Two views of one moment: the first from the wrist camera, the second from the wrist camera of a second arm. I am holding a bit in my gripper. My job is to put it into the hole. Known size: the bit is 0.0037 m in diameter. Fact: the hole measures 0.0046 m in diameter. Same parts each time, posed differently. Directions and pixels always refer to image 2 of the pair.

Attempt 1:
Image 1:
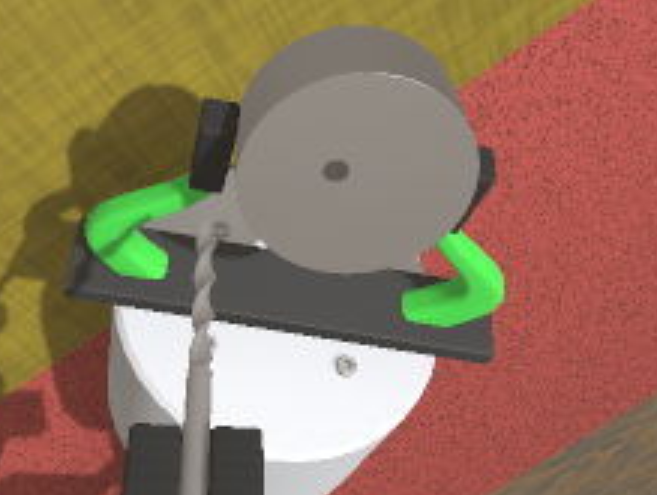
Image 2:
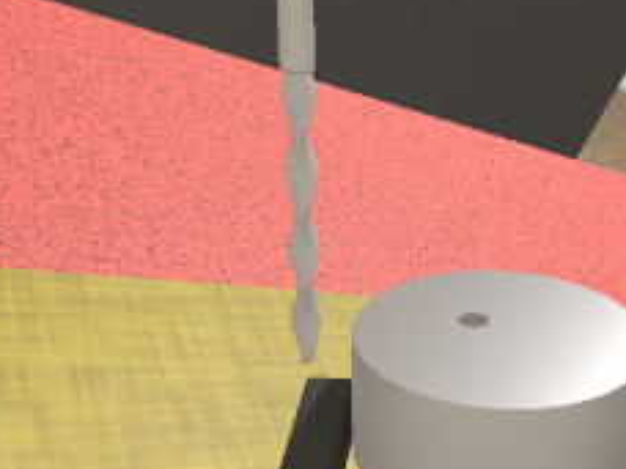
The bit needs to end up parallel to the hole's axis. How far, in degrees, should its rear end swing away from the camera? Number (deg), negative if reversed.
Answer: 0
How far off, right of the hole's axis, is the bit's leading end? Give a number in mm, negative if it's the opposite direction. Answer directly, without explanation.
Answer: -22.0
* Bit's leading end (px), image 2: (307, 357)

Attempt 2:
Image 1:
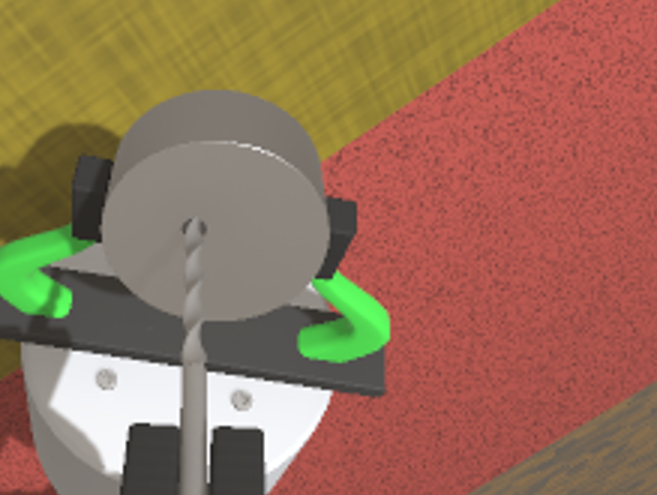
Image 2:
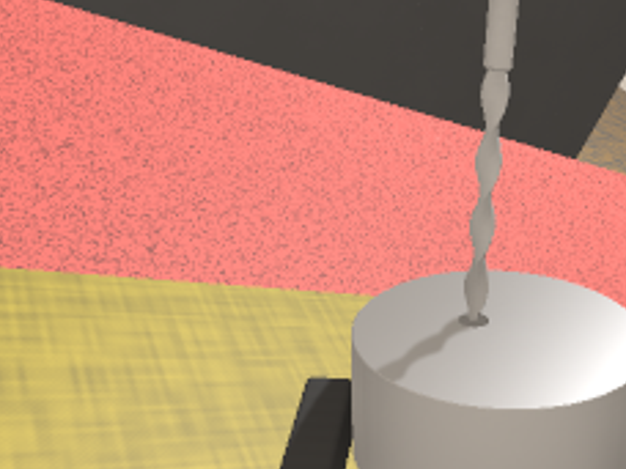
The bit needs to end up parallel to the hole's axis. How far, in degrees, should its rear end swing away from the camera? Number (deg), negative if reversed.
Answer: 0
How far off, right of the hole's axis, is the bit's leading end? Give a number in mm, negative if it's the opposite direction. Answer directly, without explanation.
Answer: -0.1
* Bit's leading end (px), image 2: (473, 315)

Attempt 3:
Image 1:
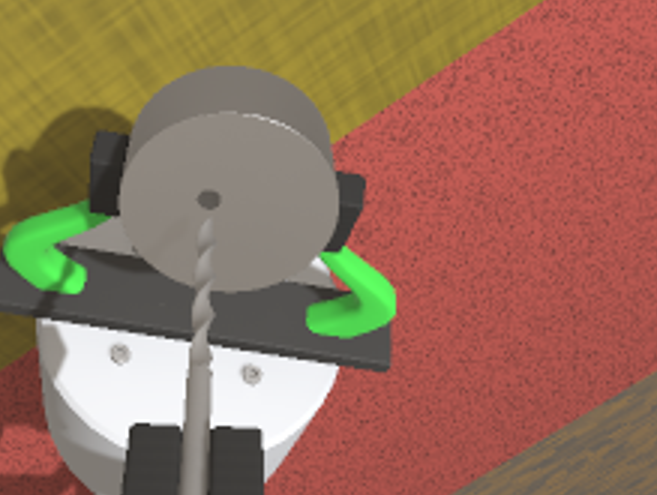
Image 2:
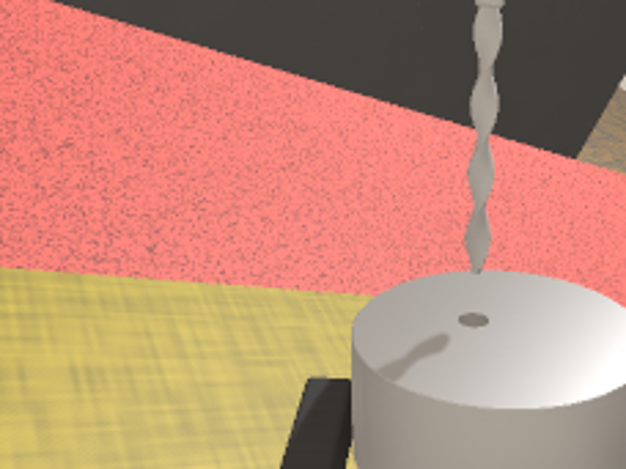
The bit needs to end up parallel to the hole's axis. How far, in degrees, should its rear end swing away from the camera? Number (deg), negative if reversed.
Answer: 0
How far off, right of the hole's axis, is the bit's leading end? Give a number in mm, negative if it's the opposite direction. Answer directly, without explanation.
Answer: 0.0
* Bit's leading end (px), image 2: (476, 269)
